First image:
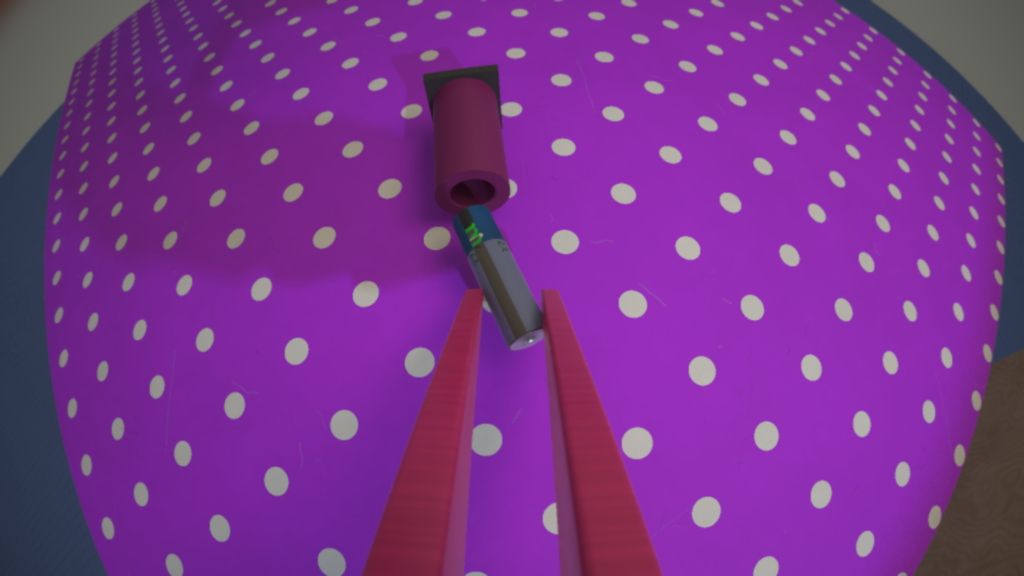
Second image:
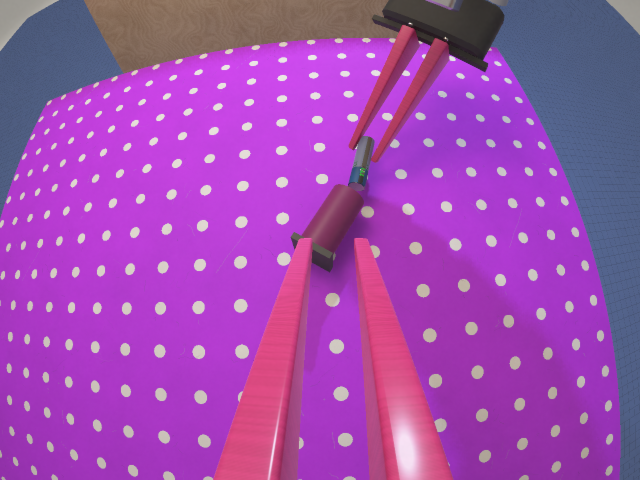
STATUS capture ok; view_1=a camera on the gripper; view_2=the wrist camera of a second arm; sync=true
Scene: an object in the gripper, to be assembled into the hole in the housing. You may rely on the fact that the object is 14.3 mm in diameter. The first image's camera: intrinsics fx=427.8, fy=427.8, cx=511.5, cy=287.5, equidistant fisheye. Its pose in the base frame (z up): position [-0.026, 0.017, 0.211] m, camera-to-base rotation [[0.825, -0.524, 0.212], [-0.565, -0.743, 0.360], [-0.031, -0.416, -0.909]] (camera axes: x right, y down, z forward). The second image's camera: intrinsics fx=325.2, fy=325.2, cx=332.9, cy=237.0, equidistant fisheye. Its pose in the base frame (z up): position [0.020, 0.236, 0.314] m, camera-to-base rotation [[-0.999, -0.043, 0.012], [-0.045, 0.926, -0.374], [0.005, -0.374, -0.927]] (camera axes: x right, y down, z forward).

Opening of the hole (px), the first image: (472, 194)
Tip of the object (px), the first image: (470, 217)
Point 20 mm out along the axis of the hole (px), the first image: (477, 240)
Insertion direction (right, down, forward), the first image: [-0.12, -0.90, 0.42]
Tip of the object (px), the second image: (356, 186)
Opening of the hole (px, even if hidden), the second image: (348, 195)
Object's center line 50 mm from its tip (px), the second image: (367, 140)
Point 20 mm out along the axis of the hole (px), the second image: (360, 178)
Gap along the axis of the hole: 10.5 mm
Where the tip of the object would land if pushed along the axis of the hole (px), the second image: (350, 196)
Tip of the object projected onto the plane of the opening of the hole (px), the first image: (468, 194)
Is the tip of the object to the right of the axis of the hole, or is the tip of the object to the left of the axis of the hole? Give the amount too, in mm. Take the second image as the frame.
Right, 1.3 mm
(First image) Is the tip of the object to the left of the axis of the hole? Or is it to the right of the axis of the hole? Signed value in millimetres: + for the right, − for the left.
-1.5
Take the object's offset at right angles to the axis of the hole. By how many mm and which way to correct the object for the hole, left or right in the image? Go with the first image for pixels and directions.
1.5 mm right
